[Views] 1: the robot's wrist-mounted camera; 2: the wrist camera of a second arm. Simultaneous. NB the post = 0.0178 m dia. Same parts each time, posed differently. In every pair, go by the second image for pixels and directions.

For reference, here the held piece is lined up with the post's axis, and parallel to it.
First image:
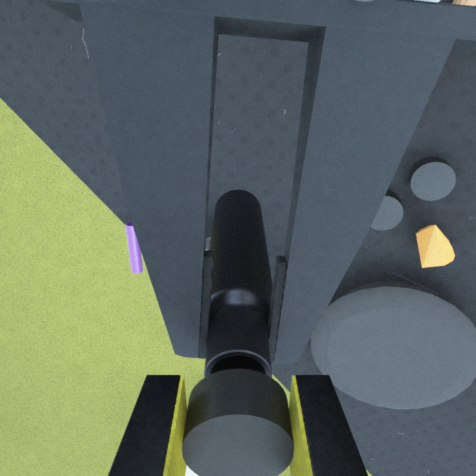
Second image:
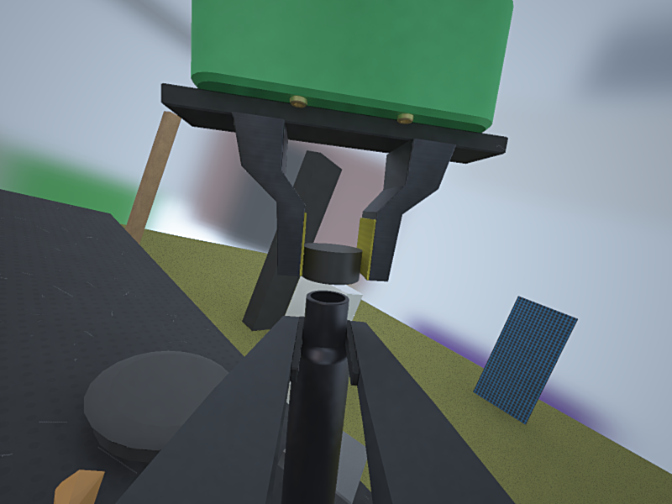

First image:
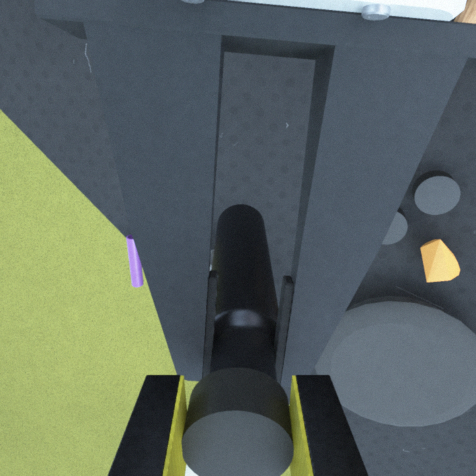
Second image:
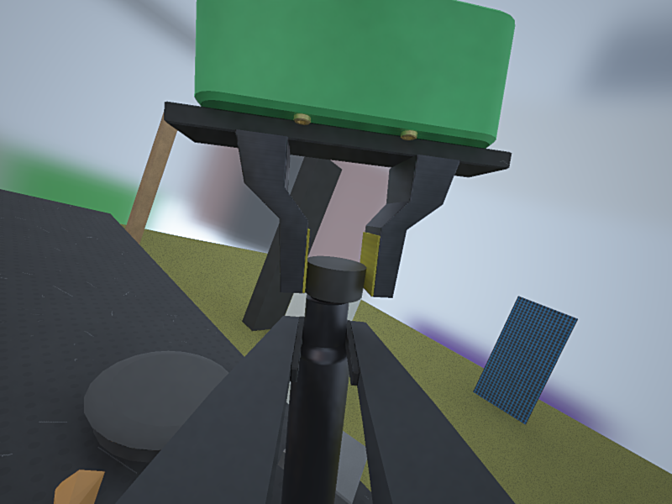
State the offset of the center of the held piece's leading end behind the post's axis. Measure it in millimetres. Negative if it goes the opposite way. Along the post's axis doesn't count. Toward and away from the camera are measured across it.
-2.5

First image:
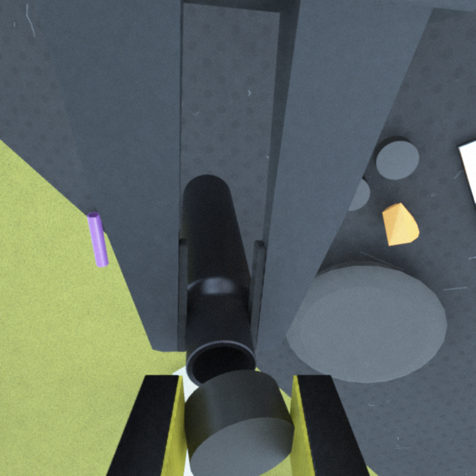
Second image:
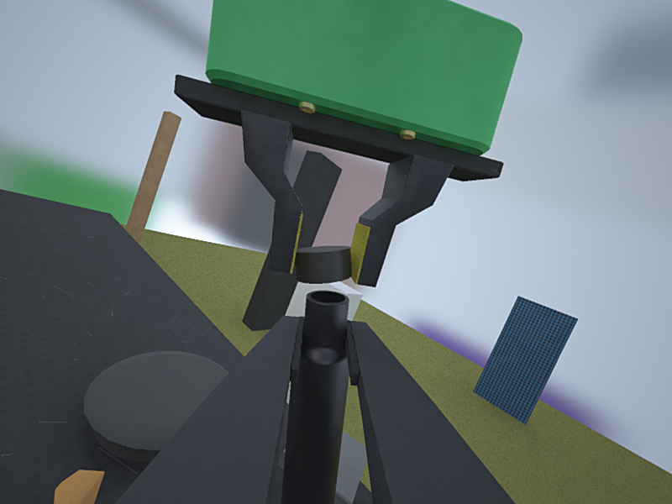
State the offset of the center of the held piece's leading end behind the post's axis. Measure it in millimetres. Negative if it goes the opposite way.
4.1
